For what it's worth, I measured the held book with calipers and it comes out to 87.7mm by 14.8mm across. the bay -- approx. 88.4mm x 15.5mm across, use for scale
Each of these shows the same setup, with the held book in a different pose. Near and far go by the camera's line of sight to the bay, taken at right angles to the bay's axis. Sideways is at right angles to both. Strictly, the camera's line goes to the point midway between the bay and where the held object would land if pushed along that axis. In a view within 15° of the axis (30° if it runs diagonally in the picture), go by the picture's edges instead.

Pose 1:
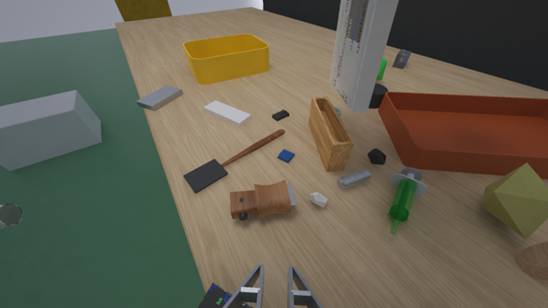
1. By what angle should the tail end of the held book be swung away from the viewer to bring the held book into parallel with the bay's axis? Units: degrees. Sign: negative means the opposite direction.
-7

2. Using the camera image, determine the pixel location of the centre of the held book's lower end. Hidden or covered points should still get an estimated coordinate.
(345, 92)

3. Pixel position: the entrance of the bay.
(330, 116)

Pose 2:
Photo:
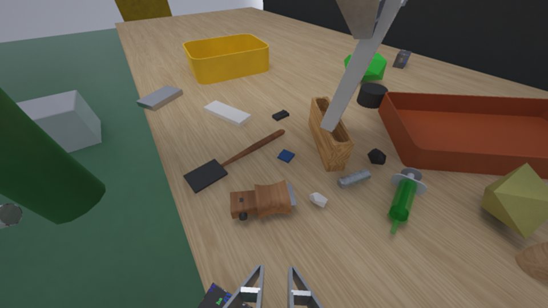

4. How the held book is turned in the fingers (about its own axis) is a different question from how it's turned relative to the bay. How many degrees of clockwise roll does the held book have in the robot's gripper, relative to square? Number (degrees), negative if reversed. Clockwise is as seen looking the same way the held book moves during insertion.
-6

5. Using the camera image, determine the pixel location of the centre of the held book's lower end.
(337, 110)

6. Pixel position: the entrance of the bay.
(330, 116)

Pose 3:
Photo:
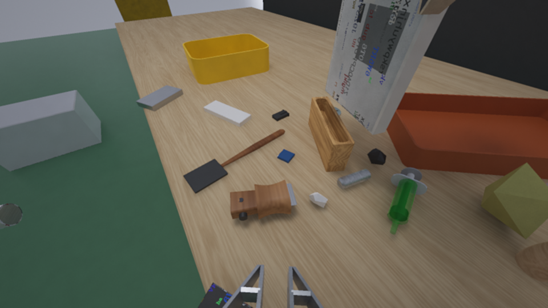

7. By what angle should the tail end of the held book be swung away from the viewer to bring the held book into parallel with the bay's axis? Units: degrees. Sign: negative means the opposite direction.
0

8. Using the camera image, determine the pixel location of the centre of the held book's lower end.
(350, 108)

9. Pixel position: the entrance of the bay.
(330, 116)

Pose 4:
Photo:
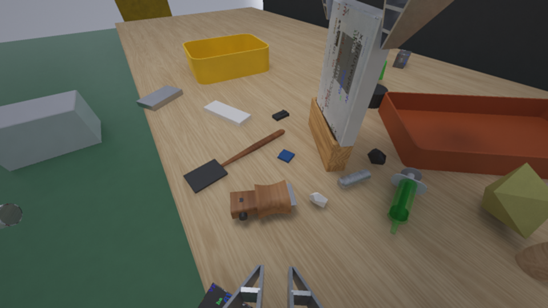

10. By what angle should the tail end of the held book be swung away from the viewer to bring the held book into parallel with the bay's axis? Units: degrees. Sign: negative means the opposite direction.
0

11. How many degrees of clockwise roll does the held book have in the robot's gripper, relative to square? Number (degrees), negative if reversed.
4

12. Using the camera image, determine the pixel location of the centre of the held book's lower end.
(332, 120)

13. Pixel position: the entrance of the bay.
(330, 116)

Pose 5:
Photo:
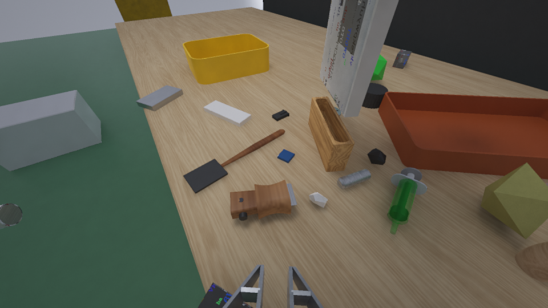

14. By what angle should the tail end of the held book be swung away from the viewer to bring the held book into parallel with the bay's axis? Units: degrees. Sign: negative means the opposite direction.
0

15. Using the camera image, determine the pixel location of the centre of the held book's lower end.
(335, 93)

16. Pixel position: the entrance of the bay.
(330, 116)

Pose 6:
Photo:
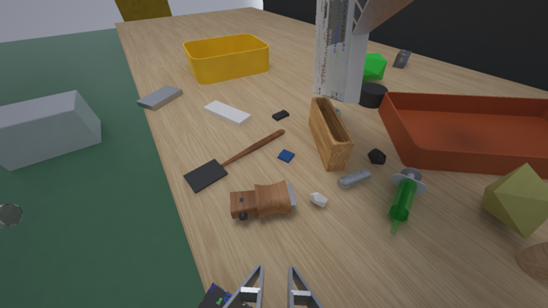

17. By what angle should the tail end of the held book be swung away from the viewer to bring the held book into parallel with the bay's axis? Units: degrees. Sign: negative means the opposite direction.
-20

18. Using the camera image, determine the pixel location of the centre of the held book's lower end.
(331, 96)

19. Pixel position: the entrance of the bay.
(330, 116)

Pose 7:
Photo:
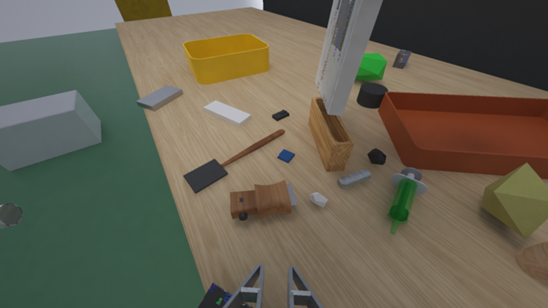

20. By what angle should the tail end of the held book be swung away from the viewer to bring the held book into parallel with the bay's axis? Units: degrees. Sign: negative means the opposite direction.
-8

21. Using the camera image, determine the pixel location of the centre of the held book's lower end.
(326, 95)

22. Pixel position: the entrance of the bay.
(330, 116)

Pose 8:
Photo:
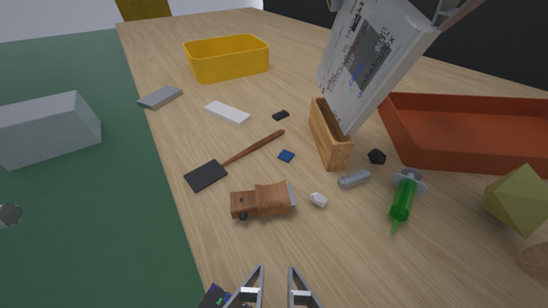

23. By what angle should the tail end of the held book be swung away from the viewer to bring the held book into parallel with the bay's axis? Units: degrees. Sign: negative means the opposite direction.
13

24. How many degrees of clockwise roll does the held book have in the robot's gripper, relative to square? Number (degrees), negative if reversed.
14

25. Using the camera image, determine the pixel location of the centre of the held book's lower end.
(332, 103)

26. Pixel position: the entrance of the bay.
(330, 116)
